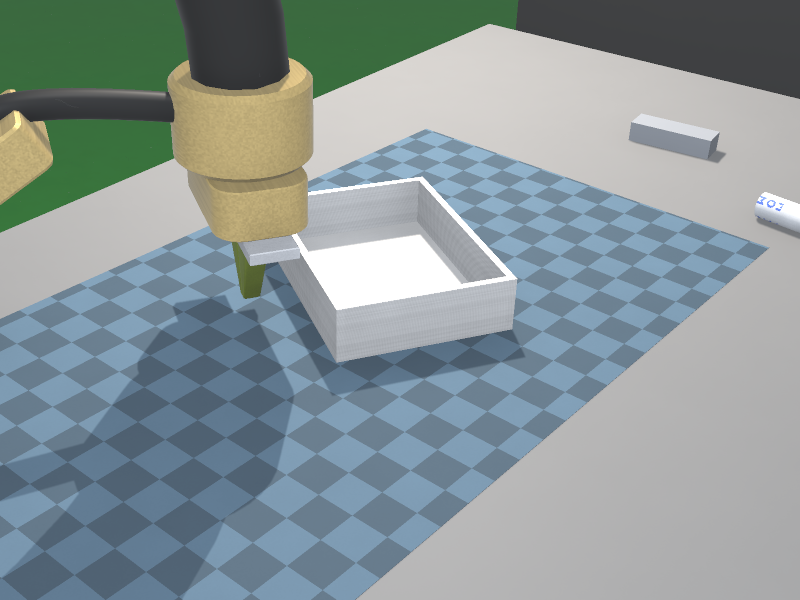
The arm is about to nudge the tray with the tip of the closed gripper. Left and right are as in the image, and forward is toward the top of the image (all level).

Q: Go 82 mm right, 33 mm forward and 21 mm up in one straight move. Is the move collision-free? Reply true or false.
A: false
